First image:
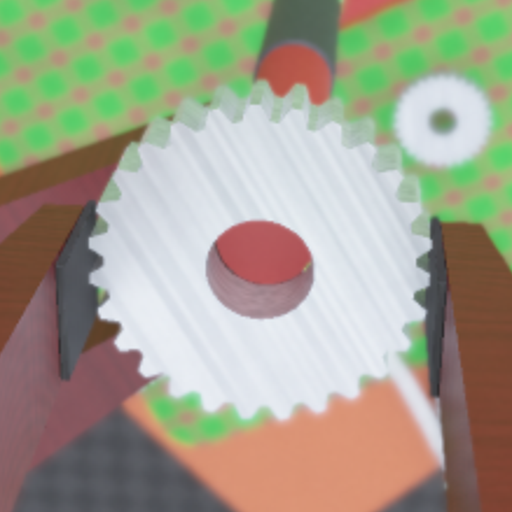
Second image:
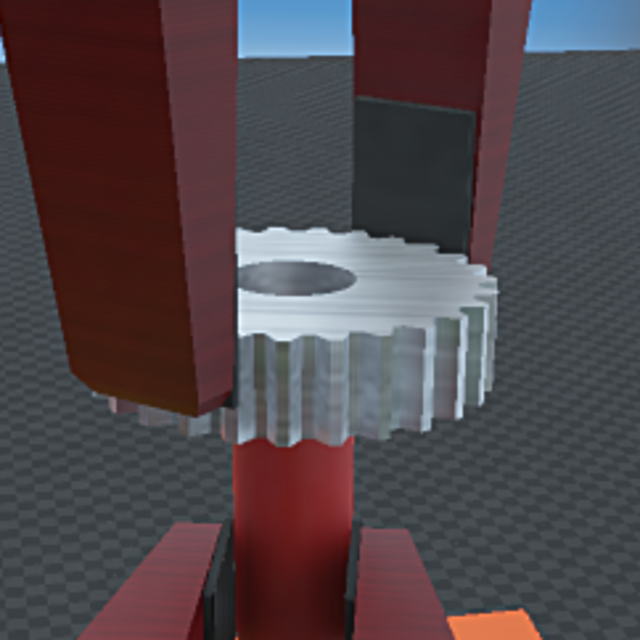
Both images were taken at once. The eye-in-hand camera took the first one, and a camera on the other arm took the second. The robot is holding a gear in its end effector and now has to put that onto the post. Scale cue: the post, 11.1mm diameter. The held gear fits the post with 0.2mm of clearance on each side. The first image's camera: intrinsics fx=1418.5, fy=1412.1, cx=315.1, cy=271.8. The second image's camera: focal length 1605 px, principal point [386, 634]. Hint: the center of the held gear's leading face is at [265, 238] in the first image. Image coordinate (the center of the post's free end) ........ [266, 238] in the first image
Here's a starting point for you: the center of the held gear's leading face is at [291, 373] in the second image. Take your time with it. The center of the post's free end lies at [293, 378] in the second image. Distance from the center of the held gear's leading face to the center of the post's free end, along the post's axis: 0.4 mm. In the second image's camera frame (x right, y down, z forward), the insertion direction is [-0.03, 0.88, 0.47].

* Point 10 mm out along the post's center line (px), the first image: [259, 275]
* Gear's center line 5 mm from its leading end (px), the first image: [262, 256]
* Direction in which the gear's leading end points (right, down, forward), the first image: [0.04, -0.41, 0.91]
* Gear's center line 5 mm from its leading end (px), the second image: [291, 319]
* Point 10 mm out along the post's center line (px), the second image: [293, 268]
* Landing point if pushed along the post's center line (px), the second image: [291, 378]
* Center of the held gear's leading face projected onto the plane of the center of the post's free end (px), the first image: [266, 236]
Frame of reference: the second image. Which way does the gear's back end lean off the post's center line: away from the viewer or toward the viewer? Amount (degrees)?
0°
